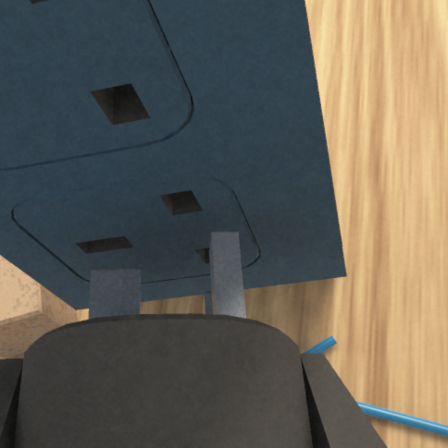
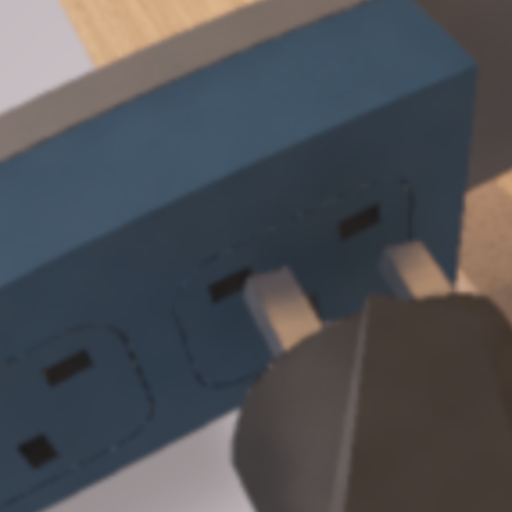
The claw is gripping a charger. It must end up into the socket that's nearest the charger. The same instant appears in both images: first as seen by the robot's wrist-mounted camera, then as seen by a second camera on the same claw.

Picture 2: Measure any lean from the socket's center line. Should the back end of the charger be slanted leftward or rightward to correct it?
It should be slanted rightward.
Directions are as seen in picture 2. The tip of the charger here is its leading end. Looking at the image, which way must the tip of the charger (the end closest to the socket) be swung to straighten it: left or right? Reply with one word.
left
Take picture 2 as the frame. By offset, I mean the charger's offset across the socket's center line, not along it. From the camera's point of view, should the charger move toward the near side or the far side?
Toward the far side.
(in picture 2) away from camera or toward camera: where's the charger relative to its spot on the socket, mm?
toward camera, 3 mm
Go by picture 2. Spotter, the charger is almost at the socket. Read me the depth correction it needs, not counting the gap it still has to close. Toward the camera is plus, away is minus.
-3 mm
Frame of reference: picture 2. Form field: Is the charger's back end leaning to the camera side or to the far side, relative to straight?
The back end leans 2° to the camera side.
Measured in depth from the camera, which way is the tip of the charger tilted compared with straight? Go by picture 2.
Away from the camera
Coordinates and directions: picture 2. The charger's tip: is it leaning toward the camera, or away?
away
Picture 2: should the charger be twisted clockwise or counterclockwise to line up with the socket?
counterclockwise
